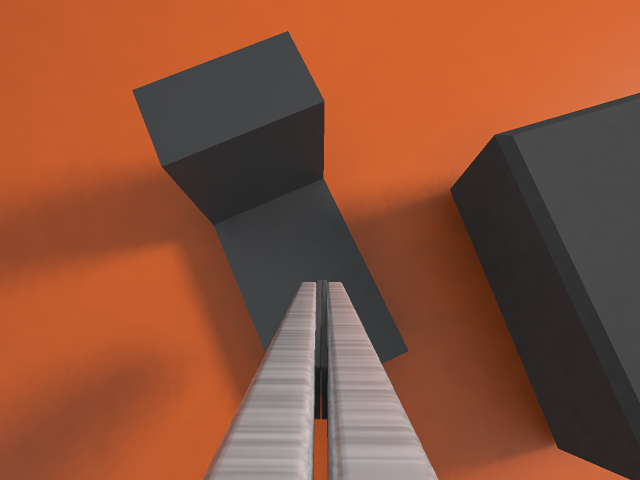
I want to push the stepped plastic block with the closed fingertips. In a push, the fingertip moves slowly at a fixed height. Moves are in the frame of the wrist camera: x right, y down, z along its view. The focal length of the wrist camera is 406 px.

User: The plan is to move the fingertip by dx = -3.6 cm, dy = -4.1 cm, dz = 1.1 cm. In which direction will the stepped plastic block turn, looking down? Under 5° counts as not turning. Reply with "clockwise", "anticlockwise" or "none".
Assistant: clockwise

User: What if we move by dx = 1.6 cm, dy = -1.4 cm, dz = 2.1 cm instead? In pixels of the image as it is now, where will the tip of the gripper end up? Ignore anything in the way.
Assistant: [367, 253]

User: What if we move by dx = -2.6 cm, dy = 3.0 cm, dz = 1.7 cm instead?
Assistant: [241, 386]
